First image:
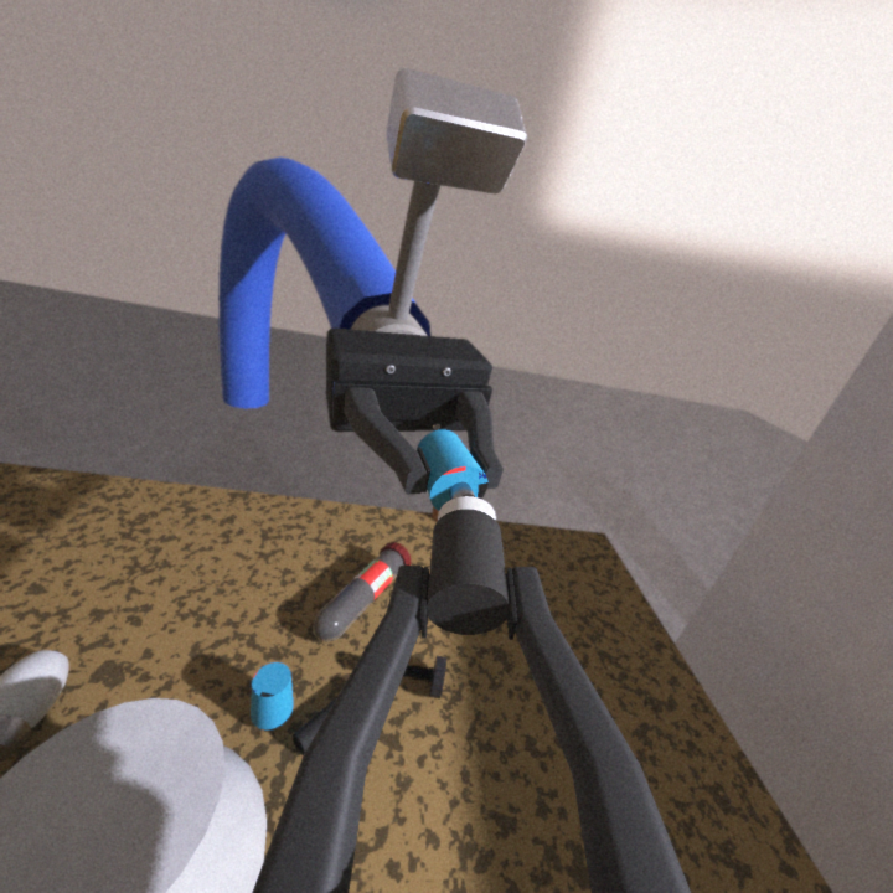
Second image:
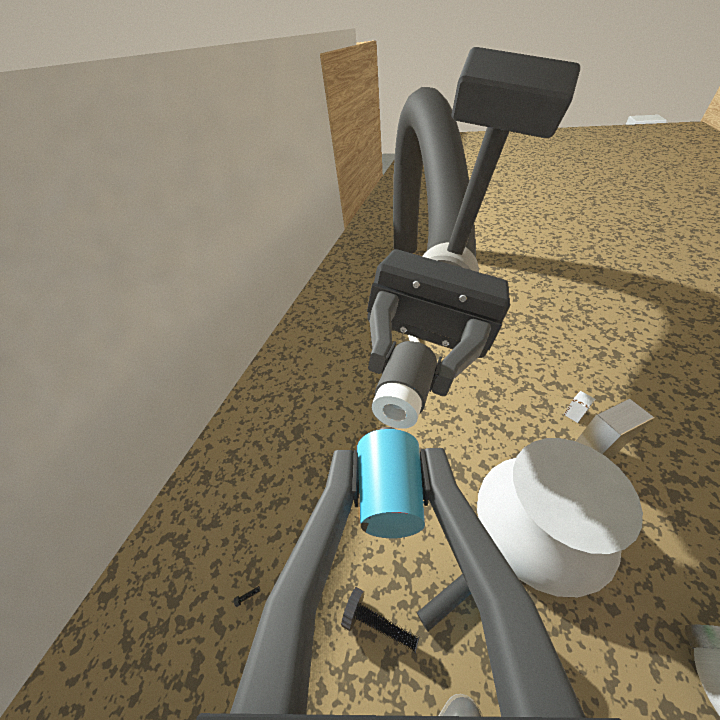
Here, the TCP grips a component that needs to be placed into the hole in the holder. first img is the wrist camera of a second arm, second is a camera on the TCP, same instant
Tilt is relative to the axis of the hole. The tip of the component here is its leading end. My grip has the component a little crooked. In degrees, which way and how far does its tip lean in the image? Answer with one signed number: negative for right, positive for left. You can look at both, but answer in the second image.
19°
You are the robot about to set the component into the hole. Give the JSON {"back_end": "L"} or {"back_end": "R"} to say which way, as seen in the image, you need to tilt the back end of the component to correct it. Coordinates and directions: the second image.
{"back_end": "L"}
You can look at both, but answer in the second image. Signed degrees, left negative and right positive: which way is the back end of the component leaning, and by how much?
+19°
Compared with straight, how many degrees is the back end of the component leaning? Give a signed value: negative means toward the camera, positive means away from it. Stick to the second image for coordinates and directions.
-4°
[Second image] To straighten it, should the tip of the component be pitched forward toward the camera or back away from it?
The tip should be pitched forward toward the camera.
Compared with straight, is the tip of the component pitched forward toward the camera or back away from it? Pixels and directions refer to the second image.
The tip is pitched back away from the camera.
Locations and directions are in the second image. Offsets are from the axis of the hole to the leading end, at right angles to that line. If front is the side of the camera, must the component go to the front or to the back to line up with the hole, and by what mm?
To the front, 1 mm.
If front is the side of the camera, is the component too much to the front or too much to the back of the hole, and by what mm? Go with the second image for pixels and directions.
Too much to the back, 1 mm.
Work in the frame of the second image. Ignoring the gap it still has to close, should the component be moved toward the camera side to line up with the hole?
Yes
